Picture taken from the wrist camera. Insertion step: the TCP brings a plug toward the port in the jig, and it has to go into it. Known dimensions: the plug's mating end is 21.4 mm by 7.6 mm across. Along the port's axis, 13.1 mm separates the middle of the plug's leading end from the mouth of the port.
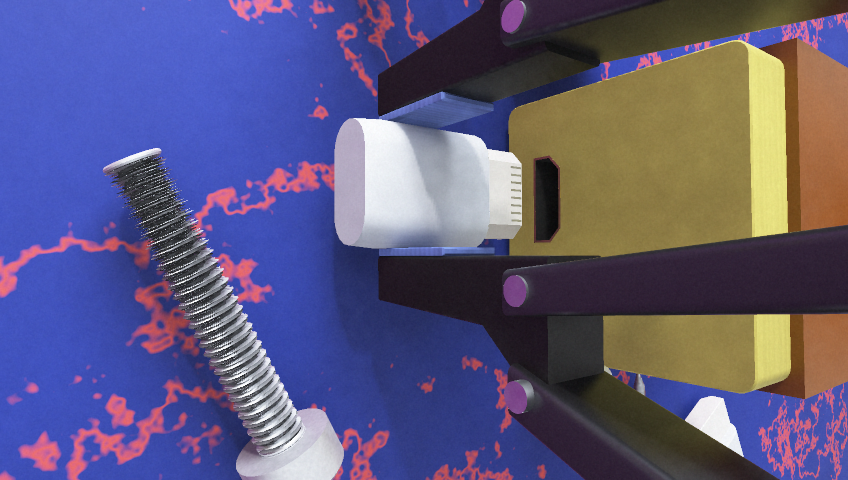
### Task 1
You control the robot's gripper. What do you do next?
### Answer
It's lined up and straight, so slide it straight in.
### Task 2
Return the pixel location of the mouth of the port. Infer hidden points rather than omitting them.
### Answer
[546, 199]
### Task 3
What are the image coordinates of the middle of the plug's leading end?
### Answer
[511, 196]
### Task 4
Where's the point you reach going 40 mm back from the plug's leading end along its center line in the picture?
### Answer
[373, 184]
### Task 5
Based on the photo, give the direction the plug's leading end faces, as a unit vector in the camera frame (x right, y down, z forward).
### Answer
[0.81, 0.01, 0.59]
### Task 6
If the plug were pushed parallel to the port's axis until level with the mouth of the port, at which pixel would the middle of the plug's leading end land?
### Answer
[546, 199]
